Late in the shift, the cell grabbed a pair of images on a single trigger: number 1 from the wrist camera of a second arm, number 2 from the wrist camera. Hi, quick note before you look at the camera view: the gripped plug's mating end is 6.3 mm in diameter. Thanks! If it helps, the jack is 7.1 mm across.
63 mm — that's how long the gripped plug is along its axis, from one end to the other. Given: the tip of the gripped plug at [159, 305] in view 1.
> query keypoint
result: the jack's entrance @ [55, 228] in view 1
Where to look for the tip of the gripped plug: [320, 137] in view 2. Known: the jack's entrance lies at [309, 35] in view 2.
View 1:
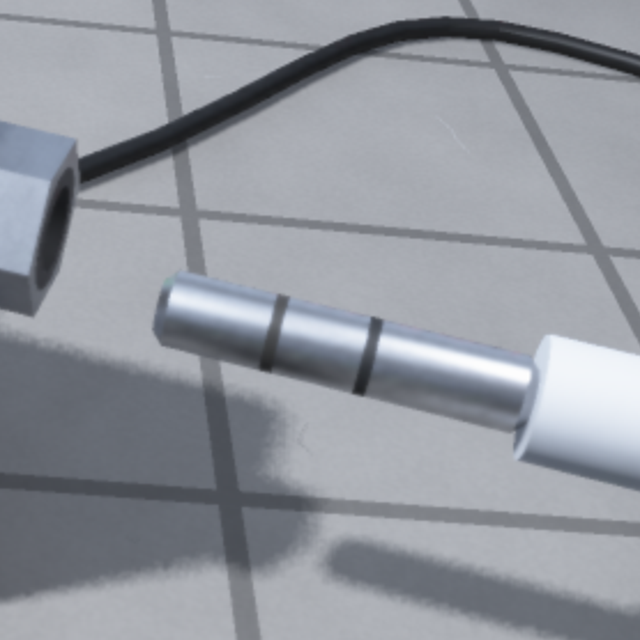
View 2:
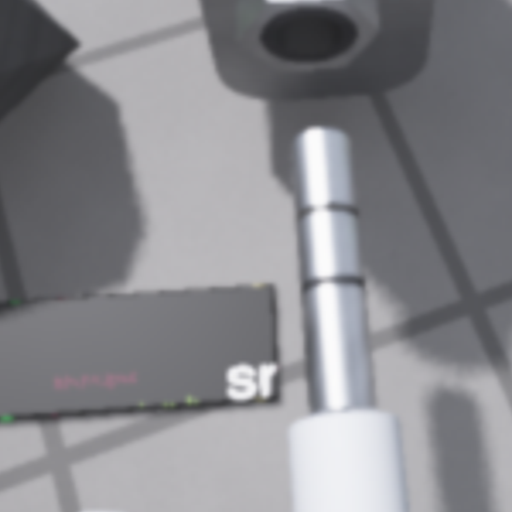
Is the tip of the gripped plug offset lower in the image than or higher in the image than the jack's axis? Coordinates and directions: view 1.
lower
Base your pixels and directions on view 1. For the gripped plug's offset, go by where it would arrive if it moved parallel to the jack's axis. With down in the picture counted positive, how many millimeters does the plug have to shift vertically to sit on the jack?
-3.9 mm
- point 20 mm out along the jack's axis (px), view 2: [321, 211]
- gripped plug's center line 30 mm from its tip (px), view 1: [531, 397]
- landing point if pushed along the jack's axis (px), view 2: [314, 61]
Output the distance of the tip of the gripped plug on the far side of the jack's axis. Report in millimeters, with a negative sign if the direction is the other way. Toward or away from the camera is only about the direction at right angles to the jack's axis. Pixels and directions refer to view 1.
3.0
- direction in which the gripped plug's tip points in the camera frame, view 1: [-0.96, -0.24, 0.15]
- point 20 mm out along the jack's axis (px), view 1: [300, 289]
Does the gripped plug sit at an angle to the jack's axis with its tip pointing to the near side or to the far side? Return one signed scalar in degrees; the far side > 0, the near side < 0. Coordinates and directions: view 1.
0
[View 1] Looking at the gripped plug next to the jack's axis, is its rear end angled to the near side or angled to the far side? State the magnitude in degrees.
0°
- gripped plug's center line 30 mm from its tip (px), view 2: [344, 425]
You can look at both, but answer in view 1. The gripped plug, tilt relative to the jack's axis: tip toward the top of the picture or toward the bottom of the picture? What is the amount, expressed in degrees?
0°
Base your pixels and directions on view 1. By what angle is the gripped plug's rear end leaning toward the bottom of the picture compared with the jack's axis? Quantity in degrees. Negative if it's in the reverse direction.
0
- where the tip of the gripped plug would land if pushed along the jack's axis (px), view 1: [50, 277]
